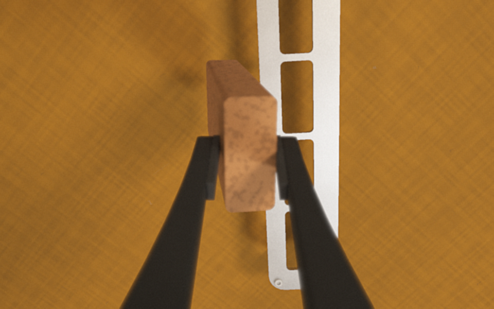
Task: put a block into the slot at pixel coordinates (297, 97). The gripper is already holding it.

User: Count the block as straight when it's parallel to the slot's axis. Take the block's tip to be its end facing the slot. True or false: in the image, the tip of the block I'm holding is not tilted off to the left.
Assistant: False
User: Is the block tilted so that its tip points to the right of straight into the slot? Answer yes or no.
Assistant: no
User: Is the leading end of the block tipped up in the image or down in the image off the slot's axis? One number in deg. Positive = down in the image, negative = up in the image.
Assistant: -1.7
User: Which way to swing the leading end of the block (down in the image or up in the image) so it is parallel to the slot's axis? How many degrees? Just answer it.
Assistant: Down, 1.7 deg
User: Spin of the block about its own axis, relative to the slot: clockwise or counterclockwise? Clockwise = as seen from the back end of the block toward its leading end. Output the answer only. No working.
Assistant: Clockwise
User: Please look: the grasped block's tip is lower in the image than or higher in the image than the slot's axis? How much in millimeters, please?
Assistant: Higher, 1.8 mm
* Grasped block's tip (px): [223, 98]
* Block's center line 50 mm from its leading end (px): [235, 124]
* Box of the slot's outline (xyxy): [279, 59, 314, 134]
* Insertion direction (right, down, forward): [0.00, -0.30, 0.95]
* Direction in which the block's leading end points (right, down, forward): [-0.15, -0.32, 0.94]
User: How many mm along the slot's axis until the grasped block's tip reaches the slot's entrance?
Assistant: Hard to tell from nearly end-on: about 0 to 22 mm. A side view would settle it.
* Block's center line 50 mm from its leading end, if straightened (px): [216, 120]
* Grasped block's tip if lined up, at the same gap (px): [299, 101]
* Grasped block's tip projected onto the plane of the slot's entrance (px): [224, 94]
